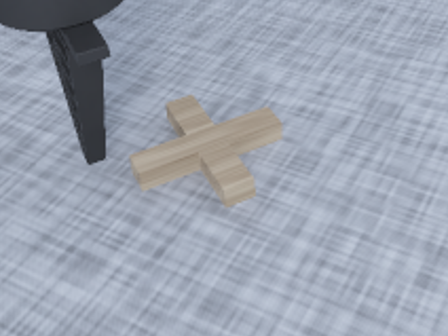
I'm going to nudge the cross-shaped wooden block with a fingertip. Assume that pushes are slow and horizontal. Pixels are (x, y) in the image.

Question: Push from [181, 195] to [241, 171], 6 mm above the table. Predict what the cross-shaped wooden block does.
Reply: It slides, and turns counterclockwise by about 25° (seen from above).
